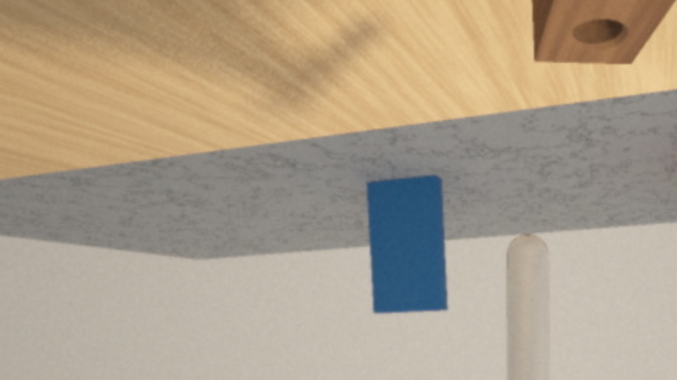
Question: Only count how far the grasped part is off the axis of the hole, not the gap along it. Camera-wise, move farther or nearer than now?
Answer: Nearer
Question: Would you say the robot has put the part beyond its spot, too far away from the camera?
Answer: Yes
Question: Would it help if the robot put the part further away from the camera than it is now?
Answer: No
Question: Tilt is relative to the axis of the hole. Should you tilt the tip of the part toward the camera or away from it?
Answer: toward
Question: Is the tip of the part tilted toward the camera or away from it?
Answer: away
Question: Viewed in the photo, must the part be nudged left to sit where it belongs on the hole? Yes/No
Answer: No
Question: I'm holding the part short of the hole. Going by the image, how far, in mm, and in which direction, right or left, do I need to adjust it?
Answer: 19 mm, right
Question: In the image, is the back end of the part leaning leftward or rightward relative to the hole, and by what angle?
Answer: Leftward, 2°
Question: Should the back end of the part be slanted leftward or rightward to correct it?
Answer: It should be slanted rightward.
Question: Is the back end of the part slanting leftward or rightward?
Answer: It slants leftward.
